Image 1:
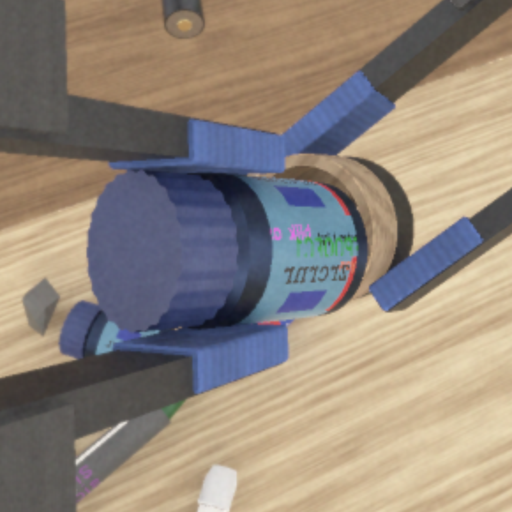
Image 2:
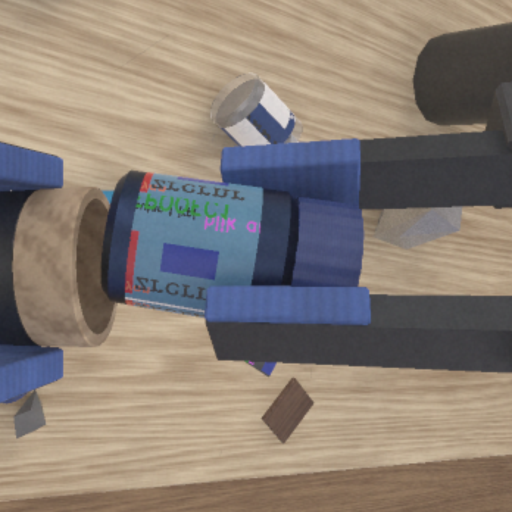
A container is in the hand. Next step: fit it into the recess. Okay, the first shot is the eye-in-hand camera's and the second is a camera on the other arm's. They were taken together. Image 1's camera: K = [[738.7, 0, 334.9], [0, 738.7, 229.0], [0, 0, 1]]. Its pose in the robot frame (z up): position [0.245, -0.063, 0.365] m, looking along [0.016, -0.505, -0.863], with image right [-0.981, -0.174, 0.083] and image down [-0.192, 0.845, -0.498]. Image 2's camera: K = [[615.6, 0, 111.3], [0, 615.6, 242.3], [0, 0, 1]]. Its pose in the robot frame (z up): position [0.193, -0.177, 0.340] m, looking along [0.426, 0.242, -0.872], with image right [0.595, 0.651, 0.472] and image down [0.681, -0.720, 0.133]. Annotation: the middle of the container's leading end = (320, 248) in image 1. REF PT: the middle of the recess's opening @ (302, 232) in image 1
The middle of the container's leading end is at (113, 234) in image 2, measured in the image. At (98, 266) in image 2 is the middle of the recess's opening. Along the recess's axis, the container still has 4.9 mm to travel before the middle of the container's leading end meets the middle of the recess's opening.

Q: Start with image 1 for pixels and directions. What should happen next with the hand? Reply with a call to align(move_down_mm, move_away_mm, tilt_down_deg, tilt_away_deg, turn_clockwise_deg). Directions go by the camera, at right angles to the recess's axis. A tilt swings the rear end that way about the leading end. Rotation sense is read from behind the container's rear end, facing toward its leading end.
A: align(-4.2, 7.0, 5, -12, 0)
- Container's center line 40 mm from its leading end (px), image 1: (175, 250)
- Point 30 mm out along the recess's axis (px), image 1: (225, 241)
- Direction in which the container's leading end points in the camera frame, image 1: [0.64, 0.01, 0.77]
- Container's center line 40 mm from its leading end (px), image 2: (298, 263)
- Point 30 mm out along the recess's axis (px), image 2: (231, 264)
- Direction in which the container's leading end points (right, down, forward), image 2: [-0.98, -0.15, 0.15]
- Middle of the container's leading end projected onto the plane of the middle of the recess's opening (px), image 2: (92, 235)
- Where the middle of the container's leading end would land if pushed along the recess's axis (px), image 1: (331, 247)

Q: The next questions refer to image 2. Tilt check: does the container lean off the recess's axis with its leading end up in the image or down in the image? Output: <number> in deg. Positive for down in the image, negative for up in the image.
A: -10

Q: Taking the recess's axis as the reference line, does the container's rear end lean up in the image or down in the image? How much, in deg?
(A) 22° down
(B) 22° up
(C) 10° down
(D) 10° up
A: C
